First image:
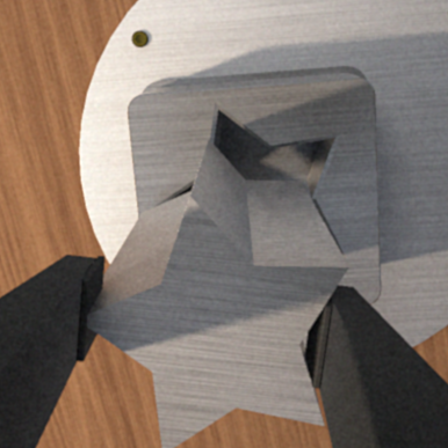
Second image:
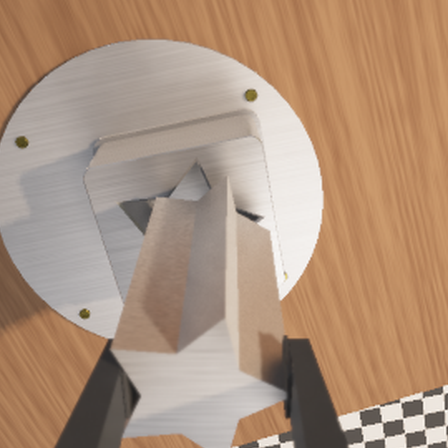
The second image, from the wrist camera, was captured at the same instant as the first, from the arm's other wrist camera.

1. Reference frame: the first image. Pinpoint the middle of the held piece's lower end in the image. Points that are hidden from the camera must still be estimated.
(225, 222)

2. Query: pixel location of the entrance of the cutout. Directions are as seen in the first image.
(256, 202)

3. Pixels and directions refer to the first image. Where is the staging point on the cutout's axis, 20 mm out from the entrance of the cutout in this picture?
(254, 218)

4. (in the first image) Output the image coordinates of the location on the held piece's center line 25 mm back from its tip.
(224, 243)

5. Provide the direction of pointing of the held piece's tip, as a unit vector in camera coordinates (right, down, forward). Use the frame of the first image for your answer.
[0.03, -0.22, 0.97]

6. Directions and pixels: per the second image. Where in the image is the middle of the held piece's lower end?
(208, 230)

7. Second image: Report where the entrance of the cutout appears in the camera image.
(189, 231)

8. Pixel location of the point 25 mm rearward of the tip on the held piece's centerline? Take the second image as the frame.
(206, 264)

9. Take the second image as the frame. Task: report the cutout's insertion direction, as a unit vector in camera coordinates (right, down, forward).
[-0.05, -0.46, 0.89]

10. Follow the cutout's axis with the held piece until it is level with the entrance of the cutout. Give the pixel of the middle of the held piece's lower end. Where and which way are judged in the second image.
(208, 221)

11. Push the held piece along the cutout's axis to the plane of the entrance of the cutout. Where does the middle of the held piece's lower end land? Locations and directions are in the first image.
(227, 214)

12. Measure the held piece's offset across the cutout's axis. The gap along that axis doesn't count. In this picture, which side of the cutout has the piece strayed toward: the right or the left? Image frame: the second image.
It has strayed toward the right.

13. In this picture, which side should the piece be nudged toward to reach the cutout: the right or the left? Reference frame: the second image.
It should be nudged toward the left.

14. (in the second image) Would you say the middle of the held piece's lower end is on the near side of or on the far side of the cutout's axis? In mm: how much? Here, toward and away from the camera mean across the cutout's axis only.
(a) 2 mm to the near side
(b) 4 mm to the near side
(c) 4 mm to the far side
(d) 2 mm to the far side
b

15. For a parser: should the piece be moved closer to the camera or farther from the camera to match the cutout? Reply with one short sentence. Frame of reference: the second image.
It should be moved farther from the camera.

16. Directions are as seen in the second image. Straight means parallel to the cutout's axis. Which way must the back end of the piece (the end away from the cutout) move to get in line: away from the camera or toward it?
Toward it

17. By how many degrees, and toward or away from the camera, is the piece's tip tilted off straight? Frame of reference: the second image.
2 degrees, toward the camera.

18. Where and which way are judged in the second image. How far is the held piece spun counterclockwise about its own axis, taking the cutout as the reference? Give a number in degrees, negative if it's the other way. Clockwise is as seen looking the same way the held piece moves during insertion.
-11

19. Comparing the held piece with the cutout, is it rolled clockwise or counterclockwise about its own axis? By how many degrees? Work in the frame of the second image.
11° clockwise

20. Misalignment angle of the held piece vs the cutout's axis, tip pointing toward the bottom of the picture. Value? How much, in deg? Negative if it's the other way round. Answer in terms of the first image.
1

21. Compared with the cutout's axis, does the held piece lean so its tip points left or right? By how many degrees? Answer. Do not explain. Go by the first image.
3° left

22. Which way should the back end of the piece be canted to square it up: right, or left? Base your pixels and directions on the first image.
It should be canted left.
